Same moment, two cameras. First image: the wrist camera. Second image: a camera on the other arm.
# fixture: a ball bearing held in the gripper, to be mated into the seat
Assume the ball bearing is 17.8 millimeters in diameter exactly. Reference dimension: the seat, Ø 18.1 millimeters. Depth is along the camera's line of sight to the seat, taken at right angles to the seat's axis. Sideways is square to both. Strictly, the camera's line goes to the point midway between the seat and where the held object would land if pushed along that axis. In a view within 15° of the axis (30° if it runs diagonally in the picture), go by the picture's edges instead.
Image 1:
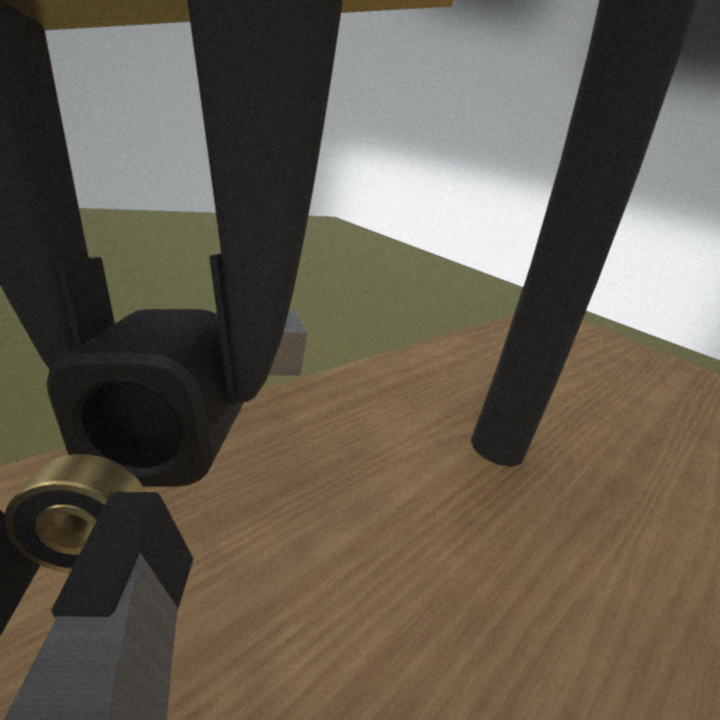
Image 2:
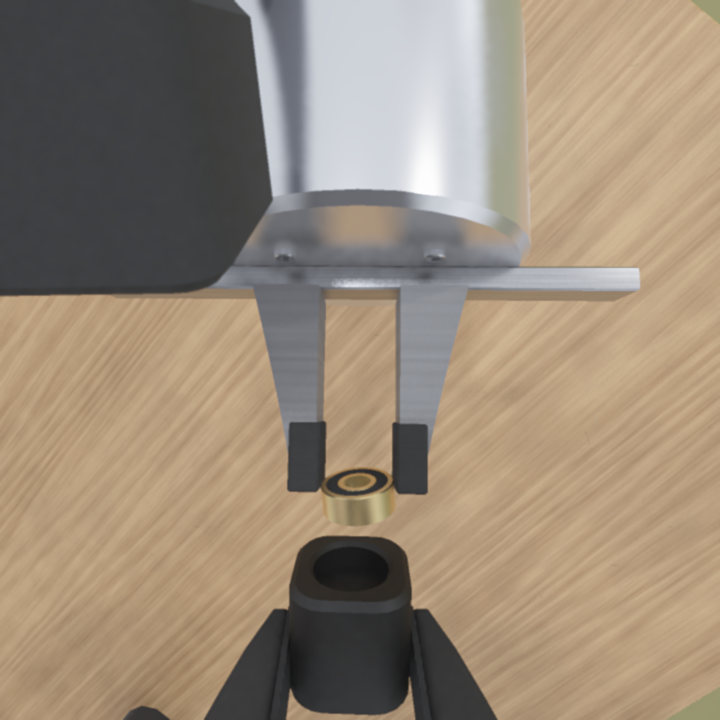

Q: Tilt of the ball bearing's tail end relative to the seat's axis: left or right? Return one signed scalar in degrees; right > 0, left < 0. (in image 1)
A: 4

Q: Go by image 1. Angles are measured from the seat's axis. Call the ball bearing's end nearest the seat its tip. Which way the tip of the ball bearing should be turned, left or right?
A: It should be turned to the right.

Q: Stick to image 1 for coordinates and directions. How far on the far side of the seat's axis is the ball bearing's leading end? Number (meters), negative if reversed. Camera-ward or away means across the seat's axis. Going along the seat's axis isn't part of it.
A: 0.0054

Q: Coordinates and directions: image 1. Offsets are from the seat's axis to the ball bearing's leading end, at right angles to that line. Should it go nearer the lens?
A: Yes

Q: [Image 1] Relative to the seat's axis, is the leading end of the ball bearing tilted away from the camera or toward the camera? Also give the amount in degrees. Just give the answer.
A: 4° away

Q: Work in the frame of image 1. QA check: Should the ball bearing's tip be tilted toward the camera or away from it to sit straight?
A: The tip should be tilted 4° toward the camera.
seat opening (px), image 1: (129, 430)
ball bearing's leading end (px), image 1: (90, 500)
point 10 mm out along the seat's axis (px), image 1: (98, 465)
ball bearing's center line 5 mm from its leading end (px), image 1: (74, 522)
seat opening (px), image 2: (350, 563)
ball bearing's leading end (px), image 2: (359, 506)
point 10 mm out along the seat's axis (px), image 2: (351, 524)
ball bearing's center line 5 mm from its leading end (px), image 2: (357, 488)
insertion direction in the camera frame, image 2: [0.00, 0.99, 0.17]
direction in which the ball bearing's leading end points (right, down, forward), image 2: [0.09, 0.98, 0.17]
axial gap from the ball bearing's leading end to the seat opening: 0.0117 m
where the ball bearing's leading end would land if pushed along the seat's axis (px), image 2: (359, 550)
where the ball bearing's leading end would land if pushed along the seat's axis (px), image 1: (126, 456)

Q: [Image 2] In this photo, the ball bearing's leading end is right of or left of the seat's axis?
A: right

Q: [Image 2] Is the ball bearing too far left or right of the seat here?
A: right
